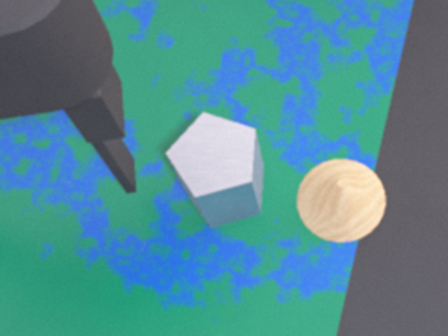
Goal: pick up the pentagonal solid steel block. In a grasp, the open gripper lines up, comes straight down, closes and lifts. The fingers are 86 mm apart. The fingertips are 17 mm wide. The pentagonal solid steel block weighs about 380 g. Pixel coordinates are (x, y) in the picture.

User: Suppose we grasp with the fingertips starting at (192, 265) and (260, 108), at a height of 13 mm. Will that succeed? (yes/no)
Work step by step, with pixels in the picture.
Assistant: Way in: clear.
The fingers overlap it by 31 mm from their tips.
Width at the pads: 38 mm
Once gripped, the pads press on it head-on.
Weight: about 380 g
Center of mass: (221, 172), 3 mm horizontally from the middle of where it's gripped
The pads can hold that.
Answer: yes
